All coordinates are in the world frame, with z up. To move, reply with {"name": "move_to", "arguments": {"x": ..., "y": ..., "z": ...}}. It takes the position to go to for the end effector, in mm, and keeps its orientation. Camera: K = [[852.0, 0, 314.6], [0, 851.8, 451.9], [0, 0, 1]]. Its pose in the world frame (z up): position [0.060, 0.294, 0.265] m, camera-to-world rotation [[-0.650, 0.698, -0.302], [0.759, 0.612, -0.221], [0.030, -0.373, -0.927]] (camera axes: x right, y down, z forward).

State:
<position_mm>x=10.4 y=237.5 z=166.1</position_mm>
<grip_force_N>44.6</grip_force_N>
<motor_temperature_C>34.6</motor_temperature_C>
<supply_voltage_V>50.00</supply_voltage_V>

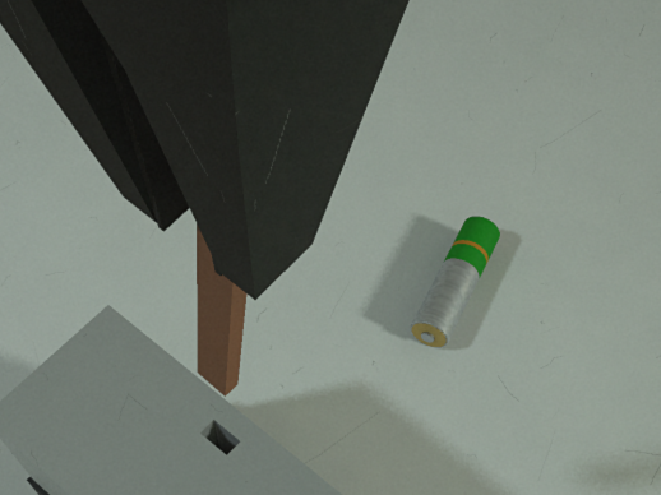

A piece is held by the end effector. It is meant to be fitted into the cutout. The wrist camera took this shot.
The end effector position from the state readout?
x=10.4 y=237.5 z=166.1

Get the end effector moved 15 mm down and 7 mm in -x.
{"name": "move_to", "arguments": {"x": 3.4, "y": 237.5, "z": 151.1}}
